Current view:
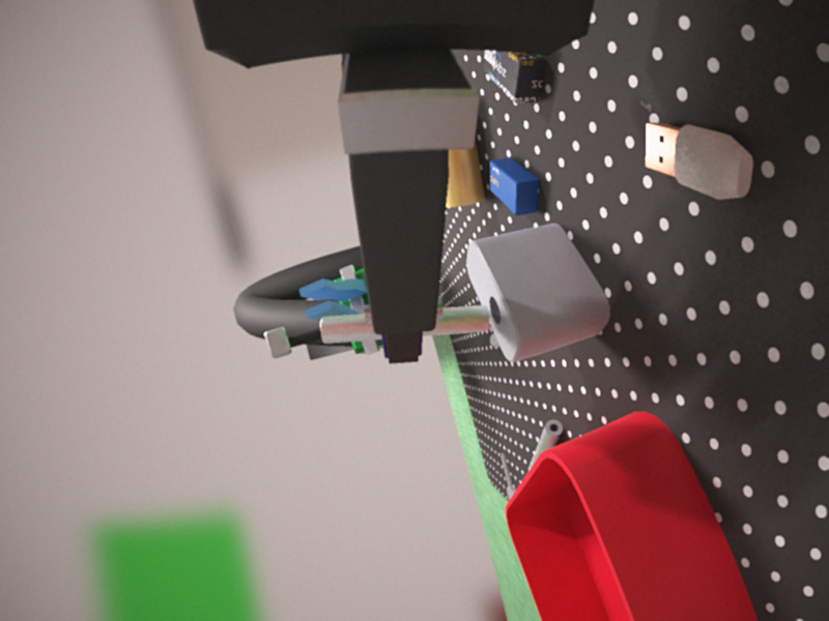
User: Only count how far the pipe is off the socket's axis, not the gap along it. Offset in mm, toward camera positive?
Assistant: -4 mm
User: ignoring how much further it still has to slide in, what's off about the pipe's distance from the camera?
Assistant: it's too far
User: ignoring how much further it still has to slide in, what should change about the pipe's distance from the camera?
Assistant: make it closer
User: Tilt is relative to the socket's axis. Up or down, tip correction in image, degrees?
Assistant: Up 10.7°
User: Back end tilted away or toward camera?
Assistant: away
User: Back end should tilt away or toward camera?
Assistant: toward
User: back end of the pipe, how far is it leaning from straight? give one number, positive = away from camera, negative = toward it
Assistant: +2.9°
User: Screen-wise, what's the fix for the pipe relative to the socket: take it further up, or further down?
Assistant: Take it further up on the screen.
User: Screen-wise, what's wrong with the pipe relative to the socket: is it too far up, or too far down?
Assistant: It's too far down on the screen.
